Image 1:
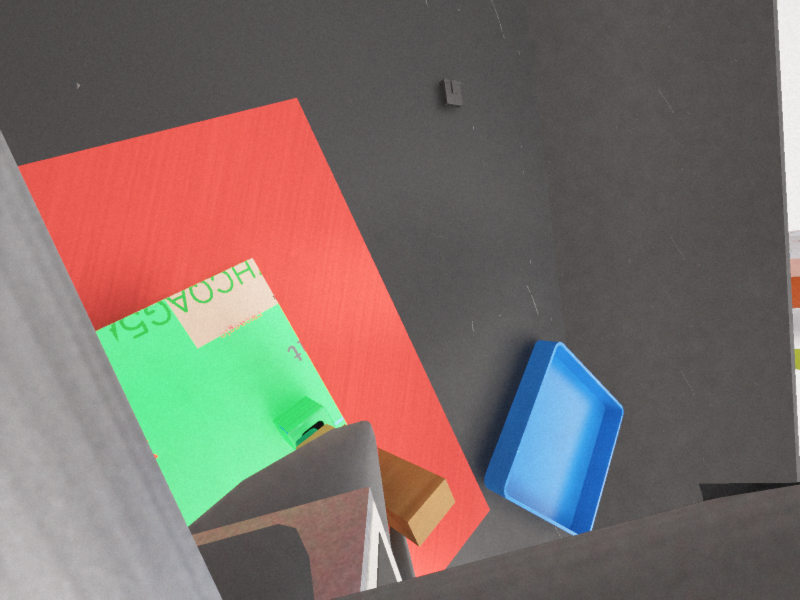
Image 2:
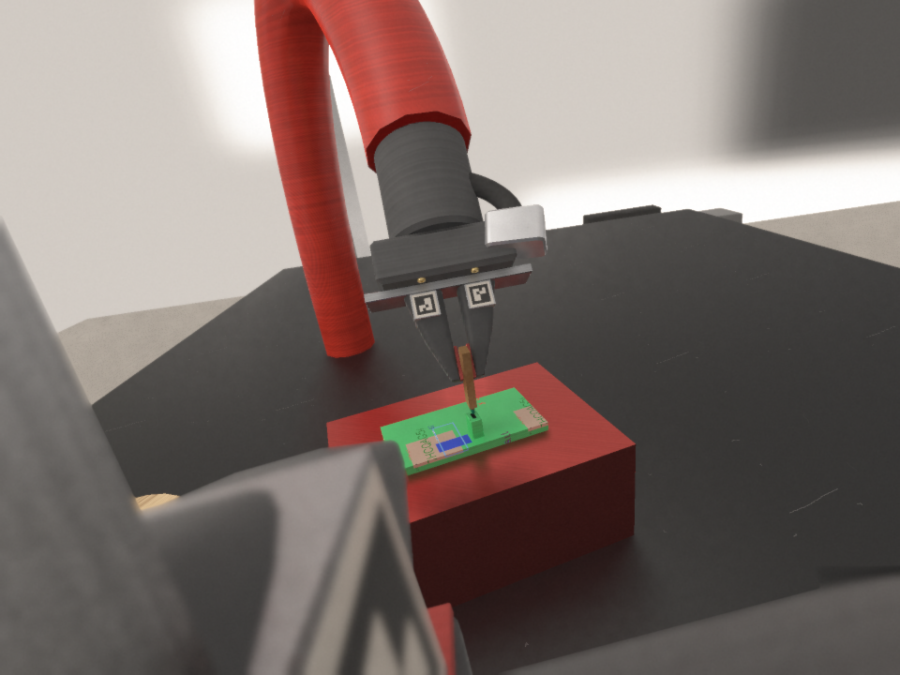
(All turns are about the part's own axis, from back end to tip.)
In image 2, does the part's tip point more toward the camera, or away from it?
away
